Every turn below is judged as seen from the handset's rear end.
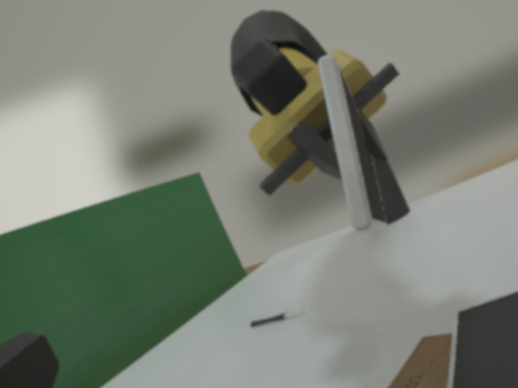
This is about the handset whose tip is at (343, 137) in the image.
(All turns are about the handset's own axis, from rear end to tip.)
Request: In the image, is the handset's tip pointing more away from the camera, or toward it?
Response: Toward
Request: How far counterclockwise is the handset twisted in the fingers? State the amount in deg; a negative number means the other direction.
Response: 30.7
